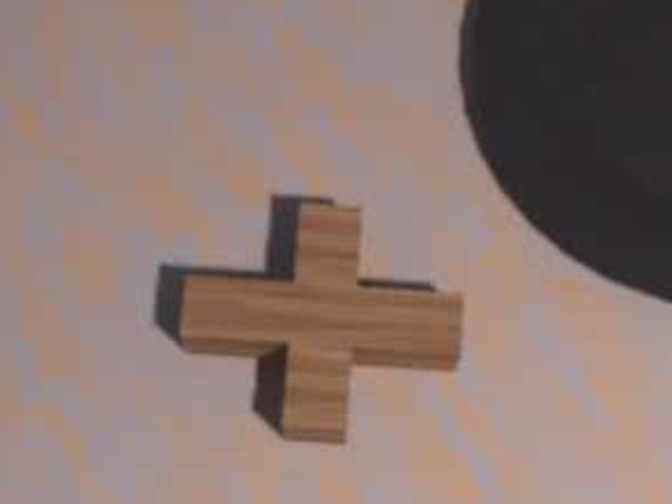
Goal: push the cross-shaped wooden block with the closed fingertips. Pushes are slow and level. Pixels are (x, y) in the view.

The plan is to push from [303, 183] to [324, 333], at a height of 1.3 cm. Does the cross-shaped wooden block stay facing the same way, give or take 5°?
Yes
